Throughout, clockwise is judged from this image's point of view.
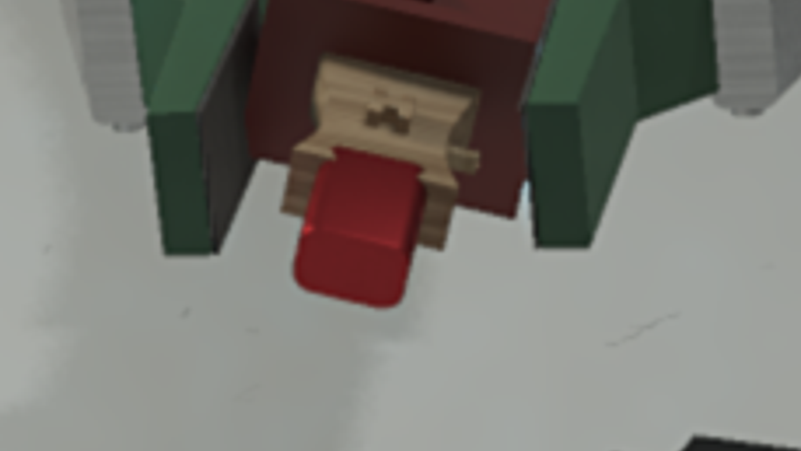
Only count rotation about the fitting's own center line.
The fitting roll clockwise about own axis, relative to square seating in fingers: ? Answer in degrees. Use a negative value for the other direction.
17.3
